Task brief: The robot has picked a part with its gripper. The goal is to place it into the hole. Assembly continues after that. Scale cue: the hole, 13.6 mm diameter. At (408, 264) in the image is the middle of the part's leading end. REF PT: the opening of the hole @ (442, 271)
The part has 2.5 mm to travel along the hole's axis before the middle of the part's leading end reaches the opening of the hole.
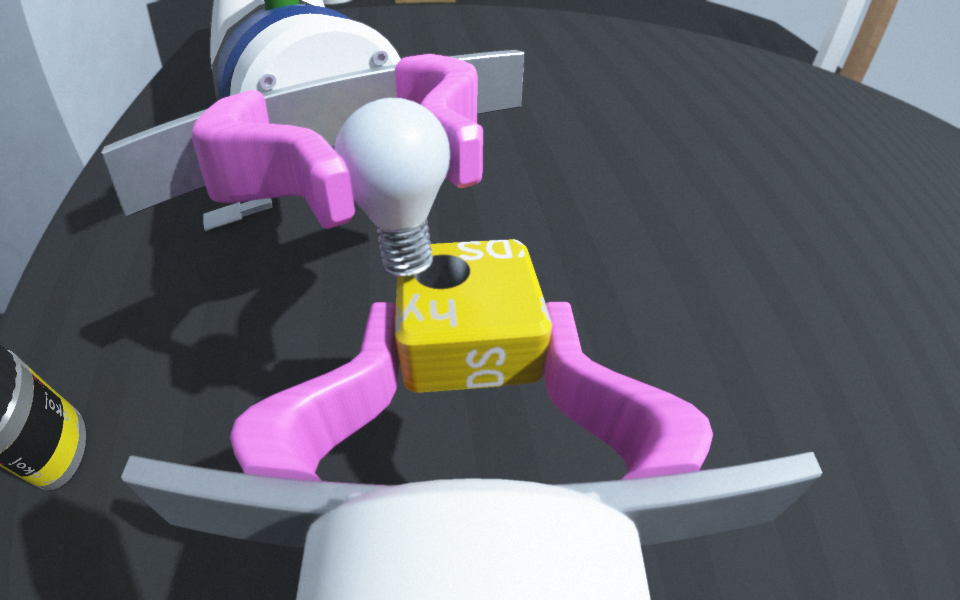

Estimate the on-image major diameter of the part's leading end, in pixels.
49 px
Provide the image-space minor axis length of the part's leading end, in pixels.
24 px
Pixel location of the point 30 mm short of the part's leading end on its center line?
(389, 140)
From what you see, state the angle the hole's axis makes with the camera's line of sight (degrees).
52°
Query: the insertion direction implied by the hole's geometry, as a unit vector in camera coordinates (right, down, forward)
[-0.01, 0.75, 0.66]
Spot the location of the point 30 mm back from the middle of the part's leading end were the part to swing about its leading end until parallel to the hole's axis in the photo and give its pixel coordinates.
(397, 145)
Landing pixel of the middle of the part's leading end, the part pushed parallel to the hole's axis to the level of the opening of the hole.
(409, 272)
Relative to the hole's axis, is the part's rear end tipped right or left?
left
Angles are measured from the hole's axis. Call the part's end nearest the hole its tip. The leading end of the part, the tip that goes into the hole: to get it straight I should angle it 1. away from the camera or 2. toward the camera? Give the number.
1
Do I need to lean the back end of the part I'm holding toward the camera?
Yes.
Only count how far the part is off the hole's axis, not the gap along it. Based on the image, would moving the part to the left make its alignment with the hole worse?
Yes
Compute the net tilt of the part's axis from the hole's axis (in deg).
8°
